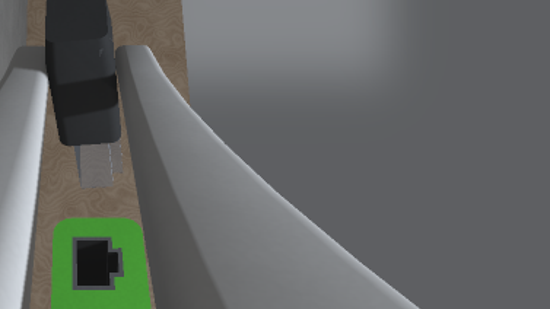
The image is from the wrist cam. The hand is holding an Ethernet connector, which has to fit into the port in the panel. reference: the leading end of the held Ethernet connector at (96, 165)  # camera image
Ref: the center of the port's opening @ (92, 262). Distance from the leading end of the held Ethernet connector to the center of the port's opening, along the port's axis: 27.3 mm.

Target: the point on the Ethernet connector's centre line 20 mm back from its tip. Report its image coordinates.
(87, 100)

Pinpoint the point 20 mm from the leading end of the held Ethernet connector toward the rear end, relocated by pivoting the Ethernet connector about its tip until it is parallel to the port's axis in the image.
(97, 90)

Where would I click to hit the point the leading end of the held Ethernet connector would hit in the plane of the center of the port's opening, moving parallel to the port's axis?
(94, 249)

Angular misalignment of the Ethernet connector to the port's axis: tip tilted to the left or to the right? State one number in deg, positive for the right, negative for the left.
5

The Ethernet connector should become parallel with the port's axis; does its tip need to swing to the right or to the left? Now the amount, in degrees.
5° left

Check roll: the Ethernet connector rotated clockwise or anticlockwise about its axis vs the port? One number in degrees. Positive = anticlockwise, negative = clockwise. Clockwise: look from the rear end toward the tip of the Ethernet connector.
0

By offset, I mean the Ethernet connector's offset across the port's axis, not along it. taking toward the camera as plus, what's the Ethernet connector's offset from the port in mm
-3 mm

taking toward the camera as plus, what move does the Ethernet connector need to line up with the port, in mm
+3 mm

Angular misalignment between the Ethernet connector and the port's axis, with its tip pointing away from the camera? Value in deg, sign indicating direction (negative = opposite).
7

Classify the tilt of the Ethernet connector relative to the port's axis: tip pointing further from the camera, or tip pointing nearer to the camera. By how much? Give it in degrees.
7° further
